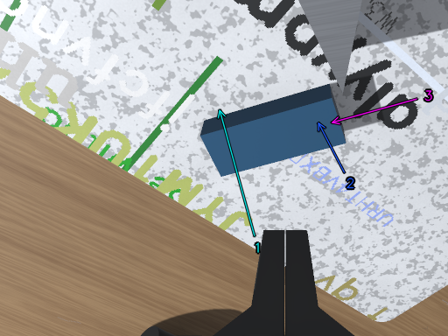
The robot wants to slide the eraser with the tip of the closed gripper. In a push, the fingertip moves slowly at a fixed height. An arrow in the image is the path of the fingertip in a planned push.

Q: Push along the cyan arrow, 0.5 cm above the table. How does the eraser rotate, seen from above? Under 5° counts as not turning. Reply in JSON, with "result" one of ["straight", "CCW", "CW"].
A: {"result": "CW"}
